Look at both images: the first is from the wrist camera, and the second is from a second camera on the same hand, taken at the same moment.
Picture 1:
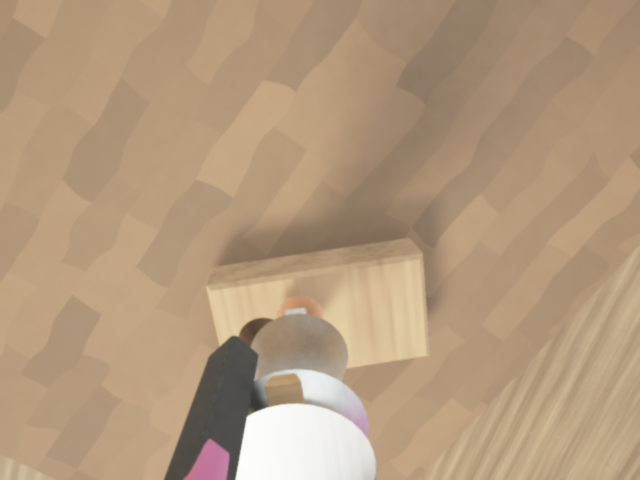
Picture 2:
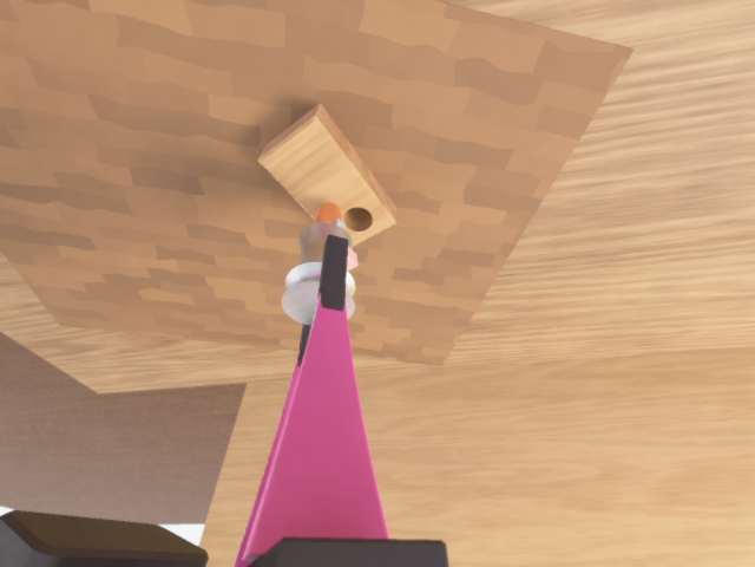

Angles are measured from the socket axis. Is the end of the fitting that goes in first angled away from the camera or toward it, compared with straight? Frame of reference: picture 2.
toward
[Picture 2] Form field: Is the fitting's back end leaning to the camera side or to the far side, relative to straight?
The back end leans 2° to the far side.
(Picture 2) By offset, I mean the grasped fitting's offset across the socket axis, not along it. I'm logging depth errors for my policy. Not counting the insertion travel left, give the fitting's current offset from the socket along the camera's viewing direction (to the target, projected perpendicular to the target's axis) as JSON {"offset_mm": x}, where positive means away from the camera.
{"offset_mm": -3.6}
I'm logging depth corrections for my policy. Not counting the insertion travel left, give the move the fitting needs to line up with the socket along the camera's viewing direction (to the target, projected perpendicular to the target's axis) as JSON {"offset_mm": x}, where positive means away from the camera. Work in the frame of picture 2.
{"offset_mm": 3.6}
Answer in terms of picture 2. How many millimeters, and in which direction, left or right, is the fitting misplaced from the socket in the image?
15.9 mm, left
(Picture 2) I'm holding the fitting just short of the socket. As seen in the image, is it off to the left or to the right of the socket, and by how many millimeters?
To the left, 15.9 mm
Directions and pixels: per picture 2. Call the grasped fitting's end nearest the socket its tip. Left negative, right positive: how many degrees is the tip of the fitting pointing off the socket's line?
-2°
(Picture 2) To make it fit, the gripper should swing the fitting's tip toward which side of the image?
Right
